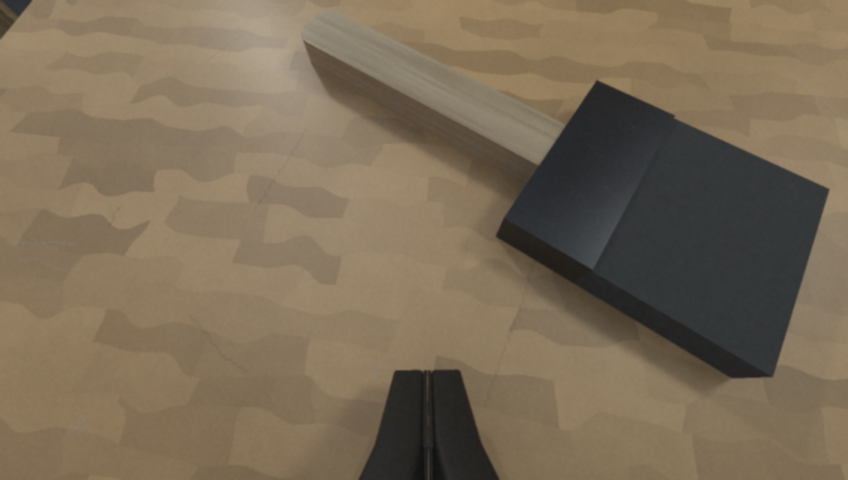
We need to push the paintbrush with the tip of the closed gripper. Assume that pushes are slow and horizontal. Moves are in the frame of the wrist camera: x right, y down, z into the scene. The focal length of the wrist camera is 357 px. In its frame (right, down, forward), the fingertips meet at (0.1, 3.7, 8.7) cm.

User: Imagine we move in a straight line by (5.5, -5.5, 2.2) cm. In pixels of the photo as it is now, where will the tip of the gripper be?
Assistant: (607, 179)

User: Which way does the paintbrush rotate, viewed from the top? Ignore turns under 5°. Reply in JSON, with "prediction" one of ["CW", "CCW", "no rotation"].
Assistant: {"prediction": "CCW"}

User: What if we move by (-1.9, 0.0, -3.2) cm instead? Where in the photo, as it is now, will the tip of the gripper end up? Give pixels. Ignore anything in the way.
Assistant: (306, 477)

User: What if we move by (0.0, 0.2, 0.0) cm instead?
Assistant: (427, 399)
